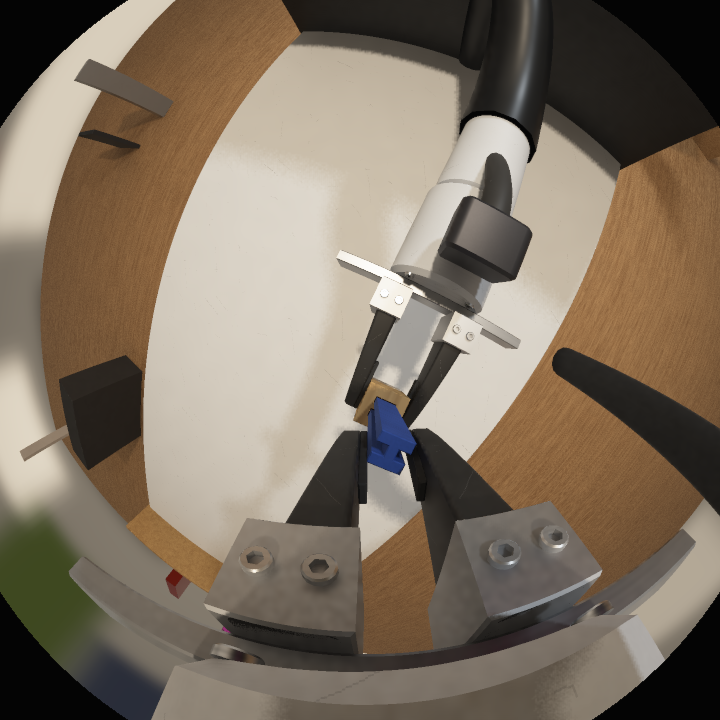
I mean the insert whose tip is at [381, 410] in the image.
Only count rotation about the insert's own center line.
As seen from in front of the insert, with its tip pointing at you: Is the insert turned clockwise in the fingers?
no
